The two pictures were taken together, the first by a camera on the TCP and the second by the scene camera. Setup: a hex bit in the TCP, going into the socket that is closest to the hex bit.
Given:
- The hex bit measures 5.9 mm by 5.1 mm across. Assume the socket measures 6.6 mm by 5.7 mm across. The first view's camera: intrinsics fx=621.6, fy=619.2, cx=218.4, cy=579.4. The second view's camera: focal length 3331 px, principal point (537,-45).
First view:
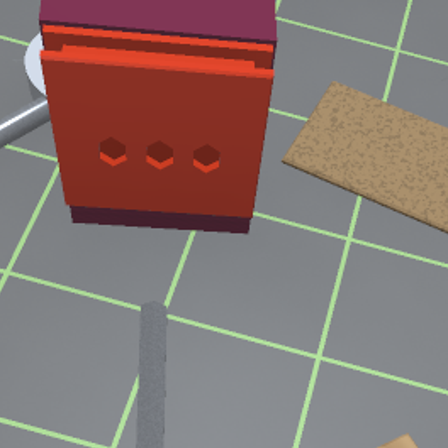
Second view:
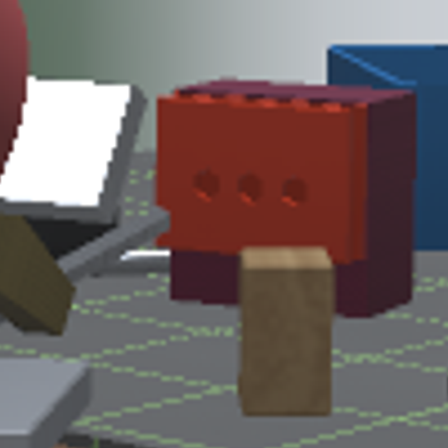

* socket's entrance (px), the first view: (159,155)
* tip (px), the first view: (154,308)
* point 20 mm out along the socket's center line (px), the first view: (157,225)
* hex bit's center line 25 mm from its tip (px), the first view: (150,425)
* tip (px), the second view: (159,219)
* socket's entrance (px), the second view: (250,187)
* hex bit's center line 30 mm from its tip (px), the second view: (85,261)
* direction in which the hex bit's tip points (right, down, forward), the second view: [0.36, -0.19, 0.91]
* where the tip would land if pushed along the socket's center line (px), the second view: (249,194)
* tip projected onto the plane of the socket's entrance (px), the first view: (159,161)
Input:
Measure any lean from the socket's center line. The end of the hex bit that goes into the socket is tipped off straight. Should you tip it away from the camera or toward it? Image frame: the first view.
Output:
away
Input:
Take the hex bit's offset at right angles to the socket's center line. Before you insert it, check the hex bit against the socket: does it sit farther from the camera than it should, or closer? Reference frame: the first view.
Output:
Farther
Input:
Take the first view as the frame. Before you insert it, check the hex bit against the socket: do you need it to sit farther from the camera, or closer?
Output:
Closer
